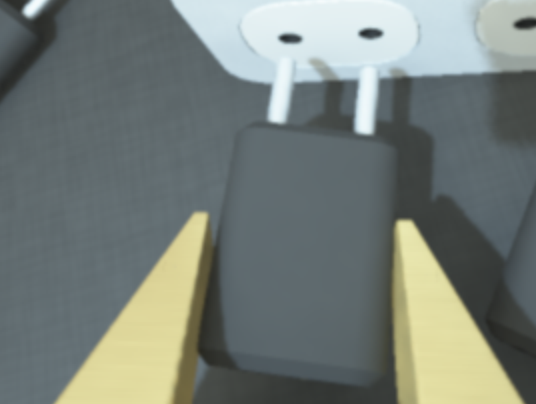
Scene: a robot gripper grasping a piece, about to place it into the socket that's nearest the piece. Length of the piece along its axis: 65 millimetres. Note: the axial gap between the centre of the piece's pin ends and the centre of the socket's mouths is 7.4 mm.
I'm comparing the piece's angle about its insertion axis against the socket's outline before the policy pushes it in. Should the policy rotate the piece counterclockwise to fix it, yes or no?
Yes.
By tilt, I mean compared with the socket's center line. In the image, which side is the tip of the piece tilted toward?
Right
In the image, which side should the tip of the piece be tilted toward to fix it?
Left
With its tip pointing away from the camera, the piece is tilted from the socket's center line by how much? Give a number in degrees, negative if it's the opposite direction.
3
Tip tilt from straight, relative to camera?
3° away from the camera.
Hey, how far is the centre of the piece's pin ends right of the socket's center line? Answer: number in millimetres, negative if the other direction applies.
0
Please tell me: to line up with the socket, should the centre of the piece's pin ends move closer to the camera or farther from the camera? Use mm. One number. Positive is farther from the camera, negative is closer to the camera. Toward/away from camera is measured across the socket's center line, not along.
0
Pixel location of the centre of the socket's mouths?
(330, 36)
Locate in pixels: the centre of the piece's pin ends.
(328, 64)
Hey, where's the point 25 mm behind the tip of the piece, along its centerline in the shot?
(315, 169)
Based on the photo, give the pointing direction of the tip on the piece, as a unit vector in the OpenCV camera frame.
[0.12, -0.89, 0.44]
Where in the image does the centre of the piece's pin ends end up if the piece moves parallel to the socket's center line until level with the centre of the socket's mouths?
(329, 35)
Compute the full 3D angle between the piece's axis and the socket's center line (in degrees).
6
